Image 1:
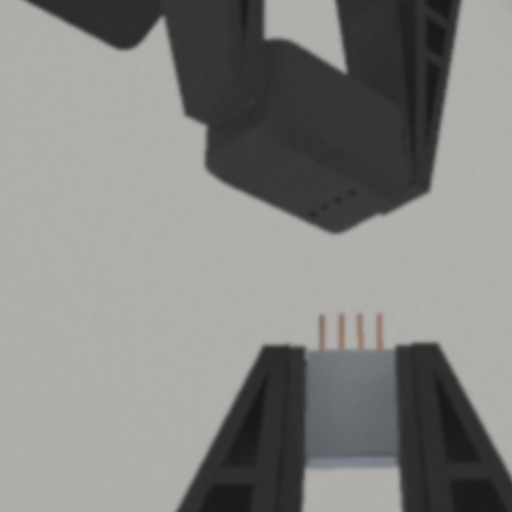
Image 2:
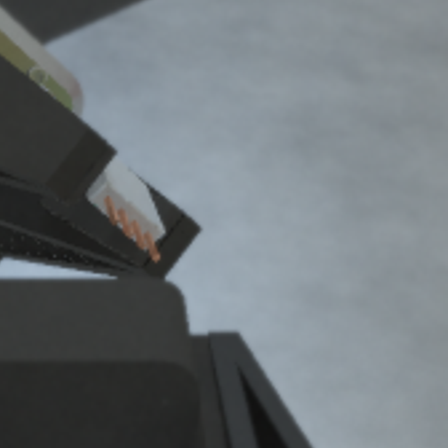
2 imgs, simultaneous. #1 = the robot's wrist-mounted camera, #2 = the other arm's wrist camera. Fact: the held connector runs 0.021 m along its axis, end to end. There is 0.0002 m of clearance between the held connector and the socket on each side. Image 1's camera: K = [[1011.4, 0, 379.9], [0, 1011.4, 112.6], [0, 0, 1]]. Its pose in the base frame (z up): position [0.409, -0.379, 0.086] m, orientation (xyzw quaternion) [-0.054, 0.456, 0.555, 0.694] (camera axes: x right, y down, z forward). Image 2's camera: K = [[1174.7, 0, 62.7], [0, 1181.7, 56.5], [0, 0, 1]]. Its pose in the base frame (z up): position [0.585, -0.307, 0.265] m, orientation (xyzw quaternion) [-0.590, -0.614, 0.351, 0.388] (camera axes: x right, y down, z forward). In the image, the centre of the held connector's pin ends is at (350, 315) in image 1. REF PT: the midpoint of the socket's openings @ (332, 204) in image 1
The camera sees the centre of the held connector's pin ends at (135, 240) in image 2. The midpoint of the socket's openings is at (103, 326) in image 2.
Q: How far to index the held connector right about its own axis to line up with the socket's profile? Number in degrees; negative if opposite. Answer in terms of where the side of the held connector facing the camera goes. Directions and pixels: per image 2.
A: +44
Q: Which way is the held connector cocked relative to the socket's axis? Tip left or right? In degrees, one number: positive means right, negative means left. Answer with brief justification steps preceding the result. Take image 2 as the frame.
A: Tip at (135, 240)
20 mm back along its center line: (110, 169)
If it were straight, that would be at (127, 159)
The difference has a component of 18.1 px left
At about 7.12 px/mm, that's 18.1 / 7.12 = 2.5 mm
Its rear end leans asin(2.5 / 20) = 7° that way, so its tip points right
Answer: +7
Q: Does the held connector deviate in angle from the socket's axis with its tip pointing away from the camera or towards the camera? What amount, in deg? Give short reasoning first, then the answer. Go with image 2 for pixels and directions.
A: Tip at (135, 240)
20 mm back along its center line: (110, 169)
If it were straight, that would be at (127, 159)
The difference has a component of 8.1 px away from the camera
At about 6.2 px/mm, that's 8.1 / 6.2 = 1.3 mm
Its rear end leans asin(1.3 / 20) = 4° that way, so its tip points towards the camera
Answer: towards, 4°
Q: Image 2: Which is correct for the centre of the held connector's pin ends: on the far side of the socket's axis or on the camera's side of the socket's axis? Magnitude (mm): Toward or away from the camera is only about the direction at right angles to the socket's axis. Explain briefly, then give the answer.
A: Image 2: tip at (135, 240), socket at (103, 326)
Image 1: tip at (350, 315), socket at (332, 204)
Let g be the gap along the axis, d the offset away from image 2's camera, and s the offset to the right in image 2
s ≈ 4.6 mm
In image 2 it looks 10.2 mm out along the axis: 0.61 g - 0.79 d + 0.02 s = 10.2
In image 1 it looks 1.9 mm across the axis (right is positive): 0.77 d + 0.63 s = 1.9
Solving: g = 14.9 mm, d = -1.3 mm
Answer: camera's side, 1.3 mm
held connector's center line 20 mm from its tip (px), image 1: (351, 457)
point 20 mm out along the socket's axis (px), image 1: (336, 338)
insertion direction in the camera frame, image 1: [-0.06, -0.80, 0.59]
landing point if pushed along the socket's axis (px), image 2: (143, 314)
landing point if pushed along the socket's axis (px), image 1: (346, 219)
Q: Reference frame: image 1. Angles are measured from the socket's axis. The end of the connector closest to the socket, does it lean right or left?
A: It leans right.
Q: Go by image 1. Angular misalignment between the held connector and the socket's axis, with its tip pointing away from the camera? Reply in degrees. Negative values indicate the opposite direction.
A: +8
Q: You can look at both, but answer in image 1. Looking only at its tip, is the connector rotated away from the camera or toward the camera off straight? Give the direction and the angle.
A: Away from the camera, 8°
